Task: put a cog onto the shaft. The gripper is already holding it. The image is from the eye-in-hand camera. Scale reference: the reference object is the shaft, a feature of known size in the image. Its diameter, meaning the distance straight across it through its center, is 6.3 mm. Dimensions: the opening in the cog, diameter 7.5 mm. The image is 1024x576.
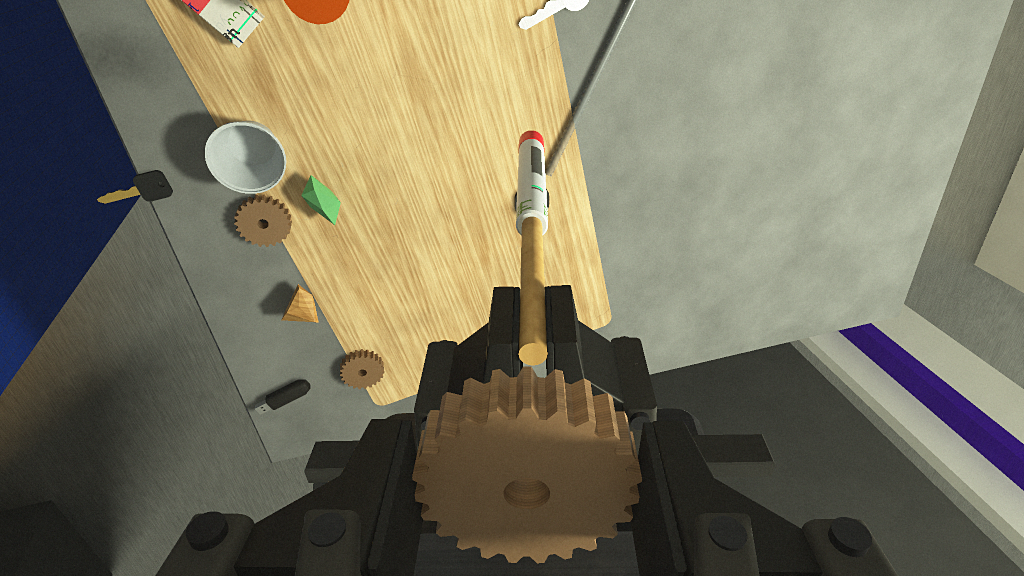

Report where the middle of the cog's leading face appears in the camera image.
(526, 449)
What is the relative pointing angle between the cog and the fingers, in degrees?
2°
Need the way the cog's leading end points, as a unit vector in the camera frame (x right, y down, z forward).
[0.01, -0.52, 0.85]
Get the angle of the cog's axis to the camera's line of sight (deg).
47°
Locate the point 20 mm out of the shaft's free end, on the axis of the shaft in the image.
(533, 421)
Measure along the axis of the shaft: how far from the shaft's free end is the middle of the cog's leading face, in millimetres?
30.0 mm
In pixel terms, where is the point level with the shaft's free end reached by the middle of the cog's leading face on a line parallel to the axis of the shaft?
(527, 342)
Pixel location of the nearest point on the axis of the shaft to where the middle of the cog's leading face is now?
(533, 462)
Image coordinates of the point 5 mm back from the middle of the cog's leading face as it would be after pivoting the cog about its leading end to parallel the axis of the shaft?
(526, 472)
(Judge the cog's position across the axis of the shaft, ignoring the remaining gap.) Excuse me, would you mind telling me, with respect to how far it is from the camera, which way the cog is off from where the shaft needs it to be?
Too near the camera
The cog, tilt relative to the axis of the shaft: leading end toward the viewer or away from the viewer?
Away
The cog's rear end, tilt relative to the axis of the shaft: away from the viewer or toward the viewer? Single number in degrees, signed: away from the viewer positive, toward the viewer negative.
-2
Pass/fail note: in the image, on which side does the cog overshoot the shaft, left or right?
Left
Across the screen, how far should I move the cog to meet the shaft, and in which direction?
1.2 mm to the right
